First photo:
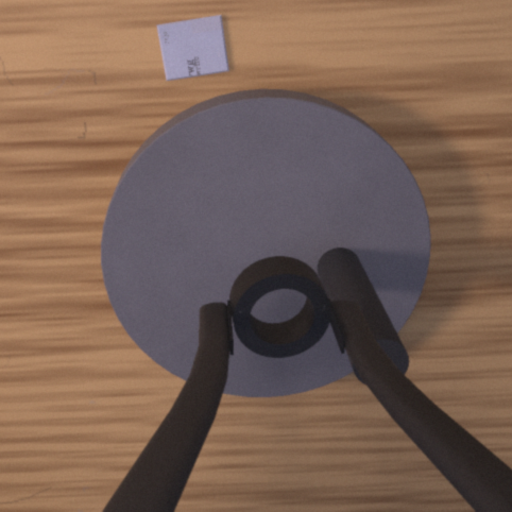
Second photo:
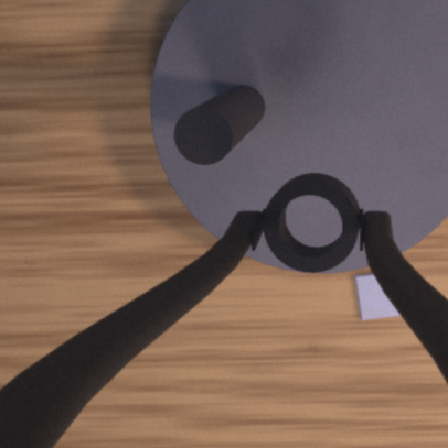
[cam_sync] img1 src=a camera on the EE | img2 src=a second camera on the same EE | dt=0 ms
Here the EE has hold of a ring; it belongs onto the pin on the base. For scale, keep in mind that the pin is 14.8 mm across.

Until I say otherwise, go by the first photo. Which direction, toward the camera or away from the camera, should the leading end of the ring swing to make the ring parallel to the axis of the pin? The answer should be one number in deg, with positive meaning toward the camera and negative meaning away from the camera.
-4
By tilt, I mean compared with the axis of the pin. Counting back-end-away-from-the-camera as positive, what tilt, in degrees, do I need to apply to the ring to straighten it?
-4 degrees
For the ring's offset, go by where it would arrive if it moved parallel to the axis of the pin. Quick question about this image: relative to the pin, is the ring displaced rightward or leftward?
It's displaced leftward.
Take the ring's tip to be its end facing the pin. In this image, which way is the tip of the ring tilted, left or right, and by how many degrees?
Left, 2 degrees
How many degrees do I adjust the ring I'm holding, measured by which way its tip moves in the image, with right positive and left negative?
2°
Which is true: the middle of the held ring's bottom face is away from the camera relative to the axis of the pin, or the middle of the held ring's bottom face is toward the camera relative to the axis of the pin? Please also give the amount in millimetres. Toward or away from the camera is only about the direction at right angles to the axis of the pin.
Toward, 28.8 mm
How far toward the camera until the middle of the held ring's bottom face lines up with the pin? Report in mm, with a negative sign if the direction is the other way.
-28.8
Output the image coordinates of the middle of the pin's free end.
[380, 363]
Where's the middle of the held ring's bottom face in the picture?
[276, 296]
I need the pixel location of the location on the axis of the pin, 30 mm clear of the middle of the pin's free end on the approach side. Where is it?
[416, 444]
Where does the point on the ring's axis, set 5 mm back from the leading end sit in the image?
[279, 308]
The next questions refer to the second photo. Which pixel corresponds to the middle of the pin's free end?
[203, 136]
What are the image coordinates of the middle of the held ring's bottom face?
[315, 217]
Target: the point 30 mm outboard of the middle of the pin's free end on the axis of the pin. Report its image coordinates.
[169, 161]
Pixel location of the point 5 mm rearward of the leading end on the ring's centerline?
[312, 222]
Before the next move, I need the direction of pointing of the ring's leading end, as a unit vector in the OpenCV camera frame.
[0.08, -0.15, 0.99]
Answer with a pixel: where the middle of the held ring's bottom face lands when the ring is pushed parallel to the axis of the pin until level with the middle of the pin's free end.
[315, 216]
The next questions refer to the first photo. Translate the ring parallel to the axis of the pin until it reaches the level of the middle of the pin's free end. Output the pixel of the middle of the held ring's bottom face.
[275, 294]
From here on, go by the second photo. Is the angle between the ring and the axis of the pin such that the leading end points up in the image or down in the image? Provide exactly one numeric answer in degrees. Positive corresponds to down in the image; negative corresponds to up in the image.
3
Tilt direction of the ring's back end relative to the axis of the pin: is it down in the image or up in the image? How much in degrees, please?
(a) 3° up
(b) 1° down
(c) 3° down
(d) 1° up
a
